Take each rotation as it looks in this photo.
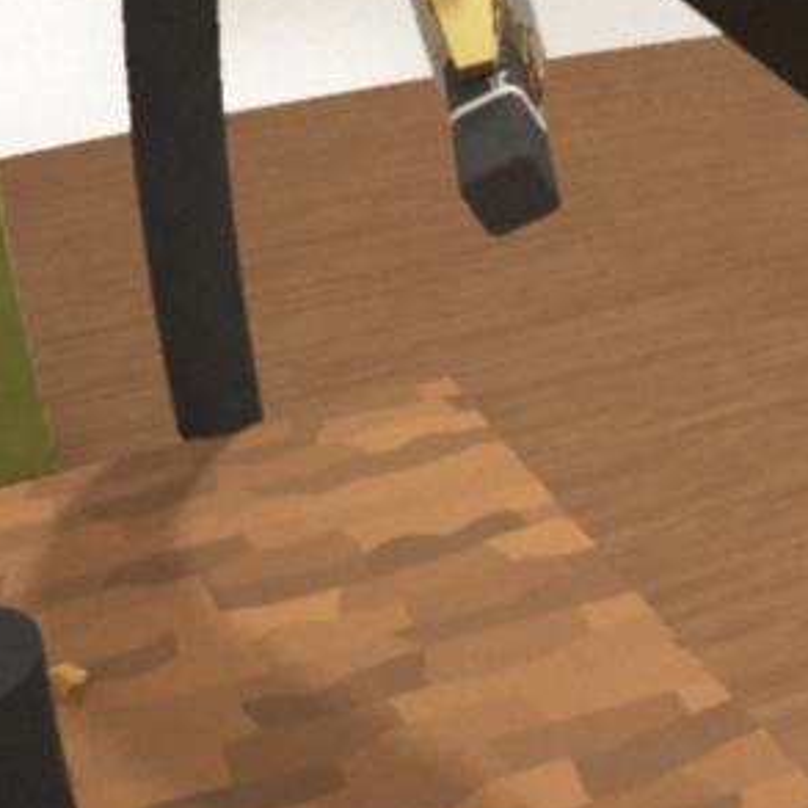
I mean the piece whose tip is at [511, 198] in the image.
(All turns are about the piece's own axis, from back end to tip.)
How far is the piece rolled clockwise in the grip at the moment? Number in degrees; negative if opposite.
-14
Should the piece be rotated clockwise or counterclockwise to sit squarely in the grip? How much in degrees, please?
clockwise, 14 deg
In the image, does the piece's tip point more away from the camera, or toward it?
toward
